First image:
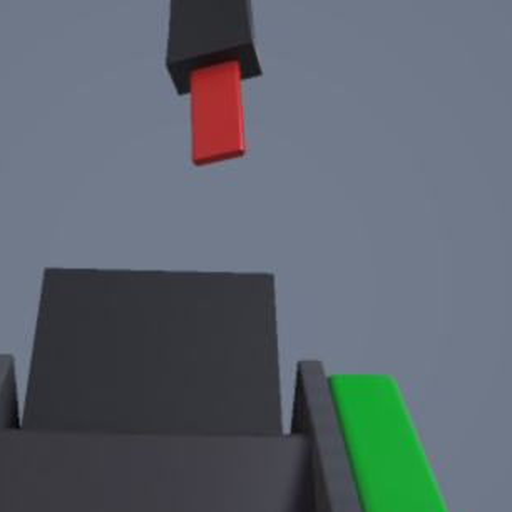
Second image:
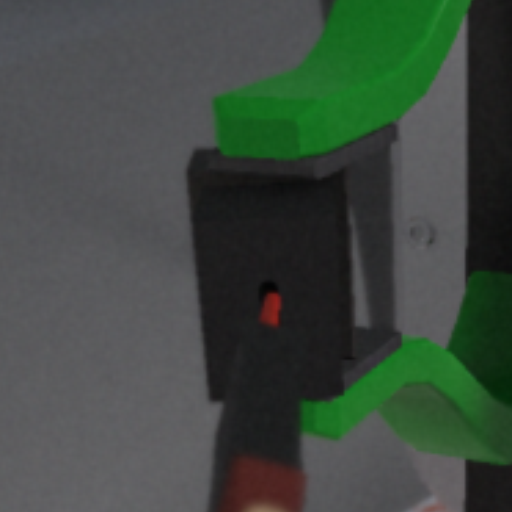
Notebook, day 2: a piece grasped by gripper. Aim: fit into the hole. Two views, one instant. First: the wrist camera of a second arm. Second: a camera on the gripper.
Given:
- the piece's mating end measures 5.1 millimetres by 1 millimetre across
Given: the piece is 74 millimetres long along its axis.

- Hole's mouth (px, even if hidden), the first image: (160, 316)
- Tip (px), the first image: (218, 157)
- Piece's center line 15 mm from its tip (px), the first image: (213, 50)
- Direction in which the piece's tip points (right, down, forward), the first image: [0.03, 0.83, -0.56]
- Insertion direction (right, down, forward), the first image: [0.00, 0.83, -0.56]
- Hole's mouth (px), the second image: (269, 312)
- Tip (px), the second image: (266, 323)
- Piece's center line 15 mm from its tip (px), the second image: (258, 403)
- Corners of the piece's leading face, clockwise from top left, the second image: (267, 290), (280, 294), (264, 354), (251, 351)
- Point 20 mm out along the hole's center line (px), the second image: (261, 397)
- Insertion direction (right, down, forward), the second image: [0.01, -0.50, 0.87]
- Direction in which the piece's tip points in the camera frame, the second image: [0.01, -0.52, 0.85]
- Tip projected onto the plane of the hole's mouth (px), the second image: (272, 260)
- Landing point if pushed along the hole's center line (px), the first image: (220, 314)
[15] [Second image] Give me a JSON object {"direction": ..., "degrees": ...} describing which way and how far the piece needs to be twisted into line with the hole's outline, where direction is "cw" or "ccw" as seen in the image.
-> {"direction": "ccw", "degrees": 19}
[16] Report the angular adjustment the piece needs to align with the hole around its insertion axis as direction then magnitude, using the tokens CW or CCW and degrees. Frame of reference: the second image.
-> CCW 19
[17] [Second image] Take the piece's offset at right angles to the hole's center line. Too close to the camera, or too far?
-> Too close.
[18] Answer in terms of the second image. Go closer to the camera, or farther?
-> Farther.
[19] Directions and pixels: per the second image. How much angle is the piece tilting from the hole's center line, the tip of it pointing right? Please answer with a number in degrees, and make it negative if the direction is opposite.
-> 0
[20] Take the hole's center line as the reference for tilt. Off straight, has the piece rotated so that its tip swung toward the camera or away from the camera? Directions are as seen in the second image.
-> Toward the camera
